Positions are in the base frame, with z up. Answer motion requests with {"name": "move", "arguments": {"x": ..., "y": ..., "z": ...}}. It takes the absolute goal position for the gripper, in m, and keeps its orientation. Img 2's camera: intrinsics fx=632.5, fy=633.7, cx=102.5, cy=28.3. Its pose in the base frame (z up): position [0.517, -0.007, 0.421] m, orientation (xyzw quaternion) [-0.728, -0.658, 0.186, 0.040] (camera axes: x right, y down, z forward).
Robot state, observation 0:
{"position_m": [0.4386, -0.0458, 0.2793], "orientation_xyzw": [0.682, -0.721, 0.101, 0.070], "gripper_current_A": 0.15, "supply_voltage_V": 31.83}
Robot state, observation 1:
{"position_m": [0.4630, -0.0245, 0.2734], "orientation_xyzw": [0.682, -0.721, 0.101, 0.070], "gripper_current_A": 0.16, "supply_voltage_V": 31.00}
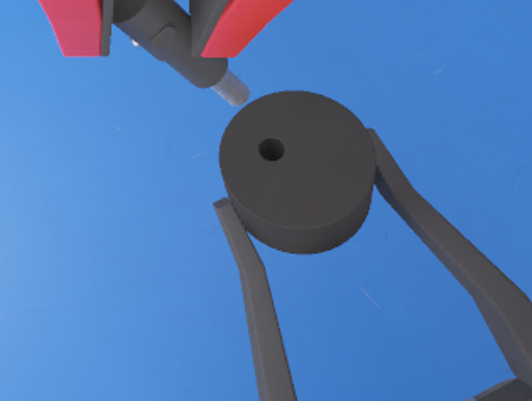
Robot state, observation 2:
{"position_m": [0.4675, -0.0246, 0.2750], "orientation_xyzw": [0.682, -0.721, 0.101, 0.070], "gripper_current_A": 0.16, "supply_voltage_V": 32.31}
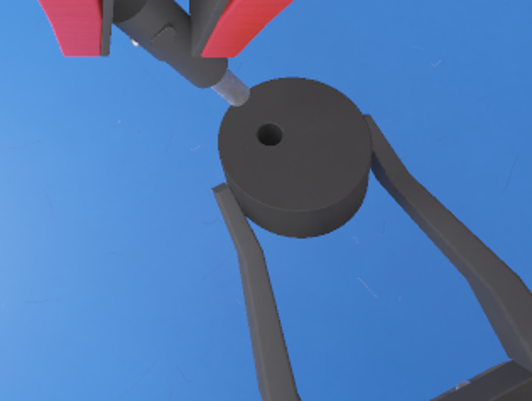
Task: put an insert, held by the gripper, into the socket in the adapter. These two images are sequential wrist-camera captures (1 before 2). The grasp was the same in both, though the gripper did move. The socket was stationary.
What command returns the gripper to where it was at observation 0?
{"name": "move", "arguments": {"x": 0.4386, "y": -0.0458, "z": 0.2793}}
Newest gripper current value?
0.16 A
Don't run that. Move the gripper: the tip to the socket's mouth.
{"name": "move", "arguments": {"x": 0.4777, "y": -0.0172, "z": 0.2640}}
